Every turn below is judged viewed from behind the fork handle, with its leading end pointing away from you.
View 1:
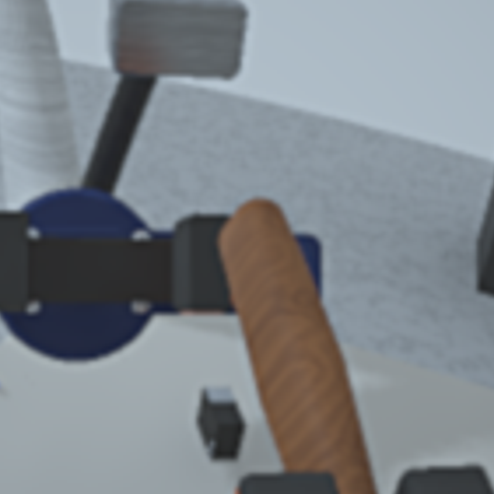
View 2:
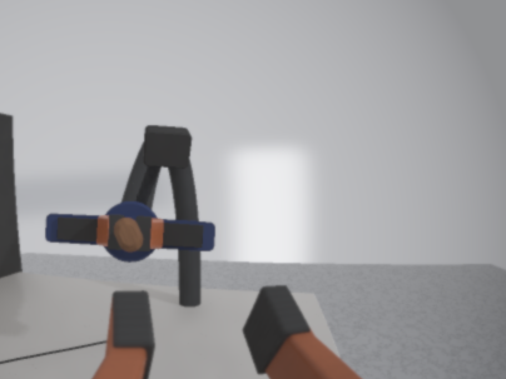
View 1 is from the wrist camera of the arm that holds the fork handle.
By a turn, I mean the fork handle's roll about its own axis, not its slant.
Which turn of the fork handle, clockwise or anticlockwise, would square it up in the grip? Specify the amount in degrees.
27.5° anticlockwise
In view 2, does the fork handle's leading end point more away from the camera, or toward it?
toward
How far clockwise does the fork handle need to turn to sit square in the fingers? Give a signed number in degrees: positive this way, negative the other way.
-27.5
